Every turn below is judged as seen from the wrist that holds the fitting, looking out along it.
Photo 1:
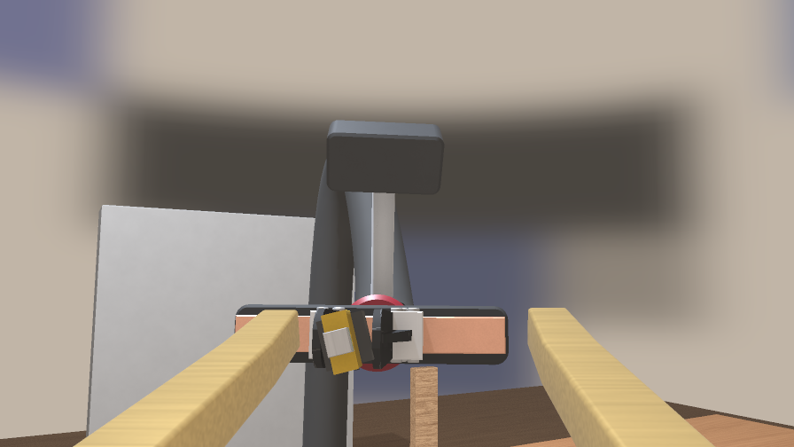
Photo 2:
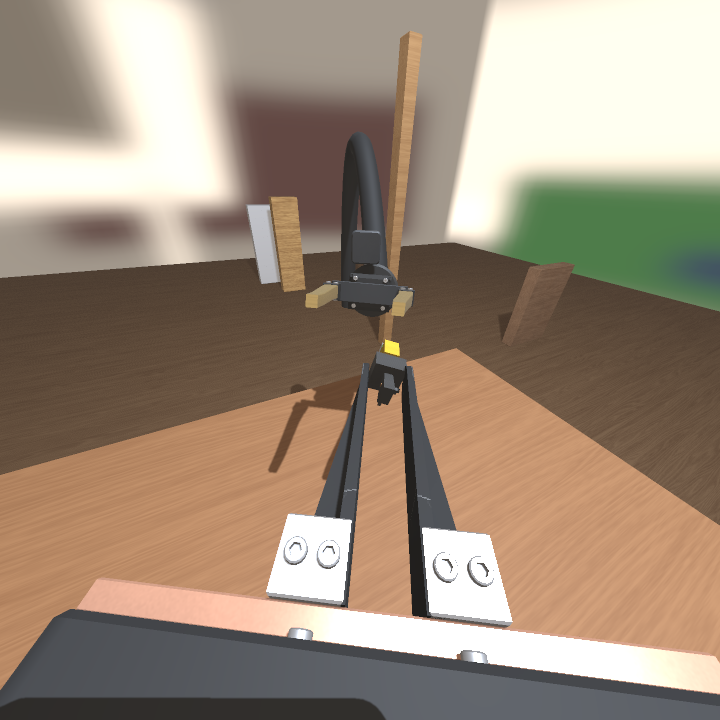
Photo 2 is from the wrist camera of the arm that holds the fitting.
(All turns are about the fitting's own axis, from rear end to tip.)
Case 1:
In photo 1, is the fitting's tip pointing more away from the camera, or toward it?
Toward

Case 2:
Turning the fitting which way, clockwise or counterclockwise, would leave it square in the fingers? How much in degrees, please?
Counterclockwise, 14°
